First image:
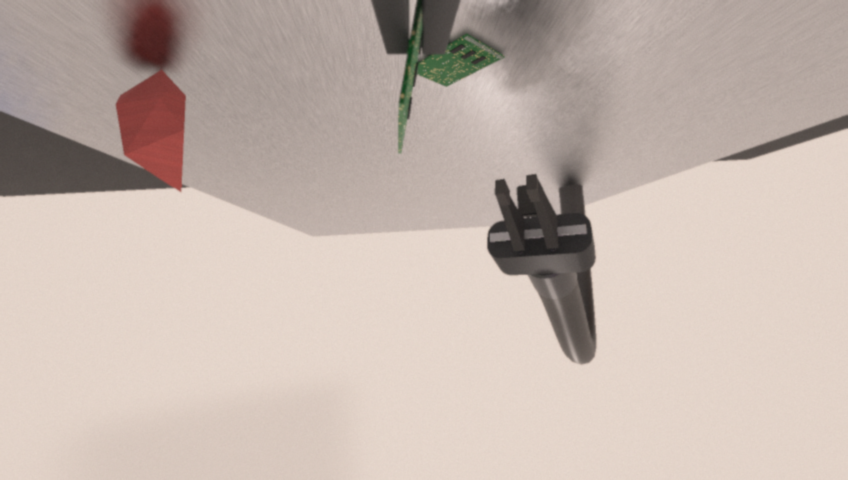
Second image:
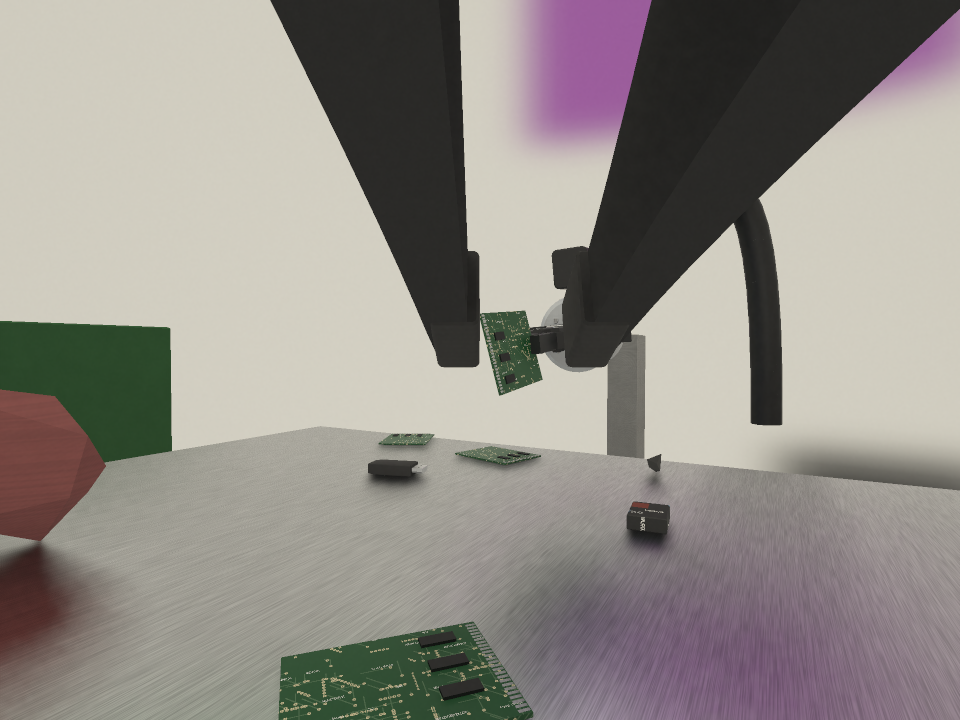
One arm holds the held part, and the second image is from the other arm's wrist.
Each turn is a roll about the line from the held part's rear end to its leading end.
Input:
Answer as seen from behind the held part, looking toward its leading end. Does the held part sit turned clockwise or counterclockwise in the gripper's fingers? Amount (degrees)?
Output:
clockwise, 10 degrees
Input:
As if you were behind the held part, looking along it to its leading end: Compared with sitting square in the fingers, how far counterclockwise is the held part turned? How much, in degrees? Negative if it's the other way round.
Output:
-10
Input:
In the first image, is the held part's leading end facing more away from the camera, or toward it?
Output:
away
